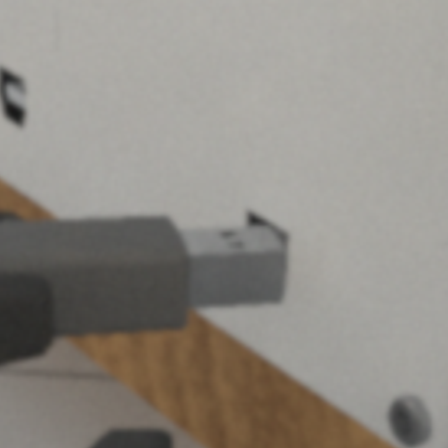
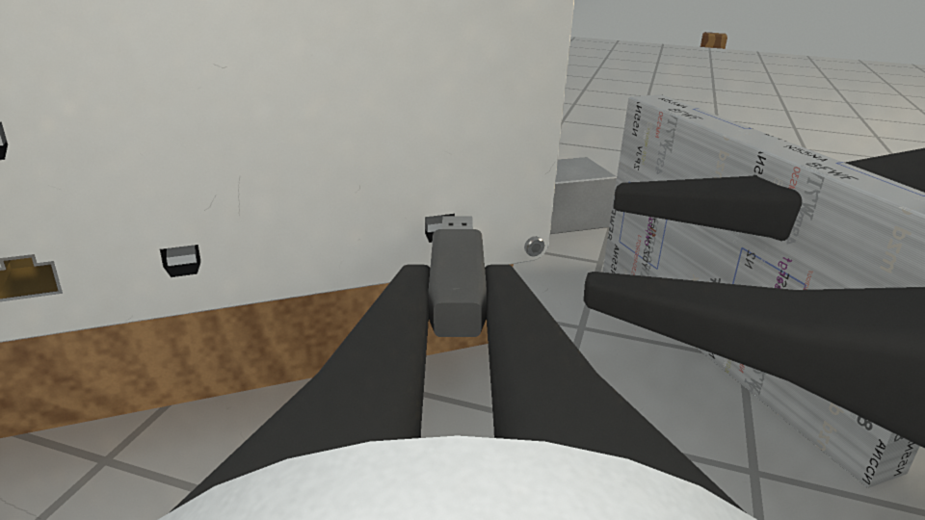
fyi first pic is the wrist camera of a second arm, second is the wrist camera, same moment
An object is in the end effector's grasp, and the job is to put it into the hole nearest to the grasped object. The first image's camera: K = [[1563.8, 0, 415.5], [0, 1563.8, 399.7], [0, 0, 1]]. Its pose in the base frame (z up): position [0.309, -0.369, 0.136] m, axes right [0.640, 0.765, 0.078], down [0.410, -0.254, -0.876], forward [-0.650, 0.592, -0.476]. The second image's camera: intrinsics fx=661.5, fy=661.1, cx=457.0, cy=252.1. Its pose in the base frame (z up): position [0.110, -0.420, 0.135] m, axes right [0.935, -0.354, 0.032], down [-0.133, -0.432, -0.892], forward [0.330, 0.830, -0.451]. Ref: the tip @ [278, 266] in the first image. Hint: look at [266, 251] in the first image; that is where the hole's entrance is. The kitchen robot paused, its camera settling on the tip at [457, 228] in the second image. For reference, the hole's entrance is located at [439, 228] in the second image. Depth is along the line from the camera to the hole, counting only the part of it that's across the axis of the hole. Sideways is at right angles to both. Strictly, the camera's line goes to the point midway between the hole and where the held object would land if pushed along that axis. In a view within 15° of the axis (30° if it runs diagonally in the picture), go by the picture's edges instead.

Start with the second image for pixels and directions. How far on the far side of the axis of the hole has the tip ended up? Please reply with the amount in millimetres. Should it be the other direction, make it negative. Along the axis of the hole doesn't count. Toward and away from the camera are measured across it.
2.7

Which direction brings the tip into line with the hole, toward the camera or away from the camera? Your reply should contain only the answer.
toward

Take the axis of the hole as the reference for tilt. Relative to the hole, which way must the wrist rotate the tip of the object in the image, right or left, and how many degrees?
Left, 16 degrees

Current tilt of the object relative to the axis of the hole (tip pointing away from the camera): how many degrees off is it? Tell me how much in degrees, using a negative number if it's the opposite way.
14

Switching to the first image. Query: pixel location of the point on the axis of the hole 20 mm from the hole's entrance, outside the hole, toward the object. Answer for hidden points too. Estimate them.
[122, 285]

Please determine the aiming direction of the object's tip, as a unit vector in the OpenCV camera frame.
[0.94, -0.08, 0.33]

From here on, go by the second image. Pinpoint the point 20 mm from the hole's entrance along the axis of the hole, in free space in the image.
[466, 260]

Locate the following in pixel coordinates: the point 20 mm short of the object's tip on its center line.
[457, 261]

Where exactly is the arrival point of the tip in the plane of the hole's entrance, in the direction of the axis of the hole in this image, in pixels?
[455, 225]

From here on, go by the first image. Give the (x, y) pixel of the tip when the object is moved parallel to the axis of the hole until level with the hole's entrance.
[289, 263]

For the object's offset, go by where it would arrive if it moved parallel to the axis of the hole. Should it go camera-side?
No.

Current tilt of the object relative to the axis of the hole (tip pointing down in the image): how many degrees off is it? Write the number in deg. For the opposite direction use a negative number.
10

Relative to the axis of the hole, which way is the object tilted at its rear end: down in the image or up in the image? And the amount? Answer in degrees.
10° up
